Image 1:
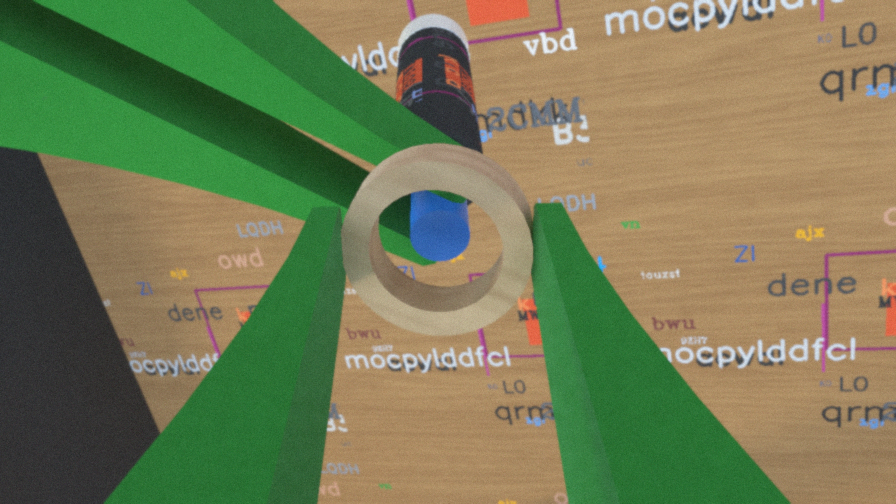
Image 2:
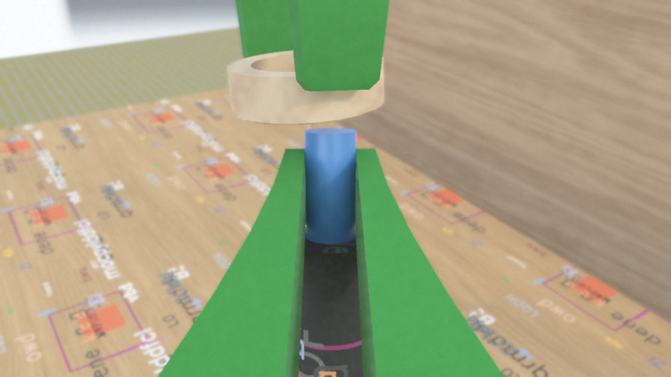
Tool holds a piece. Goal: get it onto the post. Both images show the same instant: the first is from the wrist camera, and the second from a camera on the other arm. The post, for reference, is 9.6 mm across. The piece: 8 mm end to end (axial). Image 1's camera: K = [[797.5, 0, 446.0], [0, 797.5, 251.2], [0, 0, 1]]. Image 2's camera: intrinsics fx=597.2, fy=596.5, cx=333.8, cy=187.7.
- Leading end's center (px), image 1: [441, 230]
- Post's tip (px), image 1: [440, 236]
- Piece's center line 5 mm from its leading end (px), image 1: [437, 244]
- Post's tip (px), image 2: [330, 130]
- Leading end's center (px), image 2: [308, 104]
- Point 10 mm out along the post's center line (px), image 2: [330, 76]
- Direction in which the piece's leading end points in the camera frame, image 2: [0.06, 0.93, 0.37]
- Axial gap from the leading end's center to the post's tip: 5.0 mm
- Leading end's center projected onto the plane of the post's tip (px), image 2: [308, 131]
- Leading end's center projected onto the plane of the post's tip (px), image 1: [441, 213]
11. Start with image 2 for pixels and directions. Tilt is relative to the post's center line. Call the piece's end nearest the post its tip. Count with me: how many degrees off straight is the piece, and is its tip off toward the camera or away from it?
9 degrees, away from the camera.
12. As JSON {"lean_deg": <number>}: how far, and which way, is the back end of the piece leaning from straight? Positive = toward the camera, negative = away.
{"lean_deg": 9}
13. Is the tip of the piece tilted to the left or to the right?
The tip is tilted to the right.
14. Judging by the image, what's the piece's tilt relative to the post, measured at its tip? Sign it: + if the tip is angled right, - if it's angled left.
4°
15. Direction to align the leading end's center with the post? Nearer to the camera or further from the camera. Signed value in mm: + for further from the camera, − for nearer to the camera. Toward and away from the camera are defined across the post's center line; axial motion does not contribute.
1.3
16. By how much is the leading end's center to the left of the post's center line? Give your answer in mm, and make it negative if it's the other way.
4.0
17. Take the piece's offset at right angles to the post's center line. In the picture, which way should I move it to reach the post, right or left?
right
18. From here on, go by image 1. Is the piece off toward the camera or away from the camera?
toward the camera
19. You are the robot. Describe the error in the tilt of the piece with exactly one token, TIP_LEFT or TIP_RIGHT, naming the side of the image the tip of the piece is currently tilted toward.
TIP_RIGHT
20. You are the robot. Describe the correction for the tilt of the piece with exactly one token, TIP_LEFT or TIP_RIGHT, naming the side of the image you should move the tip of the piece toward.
TIP_LEFT
